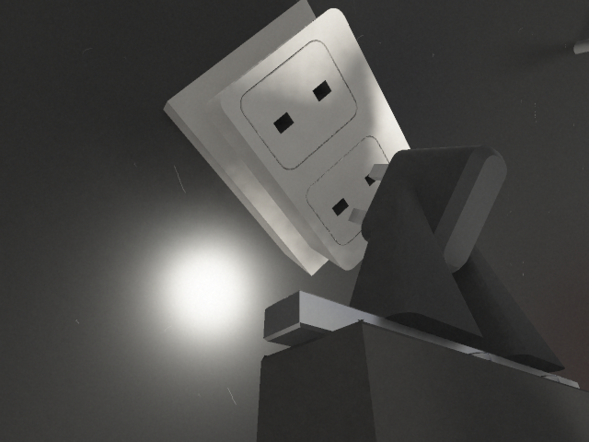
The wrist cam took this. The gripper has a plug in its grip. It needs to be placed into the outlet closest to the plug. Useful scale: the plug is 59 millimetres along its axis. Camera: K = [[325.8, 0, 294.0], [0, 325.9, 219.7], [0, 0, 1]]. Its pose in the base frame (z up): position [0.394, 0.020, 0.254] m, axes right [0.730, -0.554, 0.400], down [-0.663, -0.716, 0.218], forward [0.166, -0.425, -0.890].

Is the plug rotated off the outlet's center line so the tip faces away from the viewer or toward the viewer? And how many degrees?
Away, 3.8°
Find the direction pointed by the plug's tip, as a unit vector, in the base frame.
[0.00, -0.08, -1.00]
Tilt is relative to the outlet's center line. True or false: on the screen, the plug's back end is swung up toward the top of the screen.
True
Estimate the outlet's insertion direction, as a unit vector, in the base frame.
[0.00, 0.00, -1.00]
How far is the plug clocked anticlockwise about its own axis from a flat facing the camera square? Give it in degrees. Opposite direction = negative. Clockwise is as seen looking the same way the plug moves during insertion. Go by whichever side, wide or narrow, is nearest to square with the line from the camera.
-17.1
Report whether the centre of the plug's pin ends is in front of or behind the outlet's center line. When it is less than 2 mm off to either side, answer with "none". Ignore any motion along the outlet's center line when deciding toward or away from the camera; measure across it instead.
none
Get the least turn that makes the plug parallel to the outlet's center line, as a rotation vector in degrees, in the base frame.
[5, 0, 0]
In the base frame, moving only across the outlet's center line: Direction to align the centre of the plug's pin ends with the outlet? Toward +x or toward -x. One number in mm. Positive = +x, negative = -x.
0.8
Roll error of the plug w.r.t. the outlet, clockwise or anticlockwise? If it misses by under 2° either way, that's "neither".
Anticlockwise
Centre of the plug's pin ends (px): [363, 193]
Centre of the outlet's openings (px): [356, 191]
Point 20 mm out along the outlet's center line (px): [383, 198]
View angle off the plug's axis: 33.0°
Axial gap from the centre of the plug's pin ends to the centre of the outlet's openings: 7.3 mm
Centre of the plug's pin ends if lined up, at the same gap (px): [365, 194]
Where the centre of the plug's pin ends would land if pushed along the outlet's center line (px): [354, 191]
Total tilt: 4.7°
